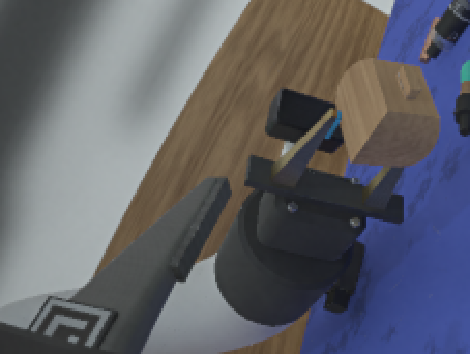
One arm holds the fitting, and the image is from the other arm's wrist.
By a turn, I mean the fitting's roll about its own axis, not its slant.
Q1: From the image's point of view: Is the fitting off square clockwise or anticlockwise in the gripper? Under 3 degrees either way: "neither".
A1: anticlockwise
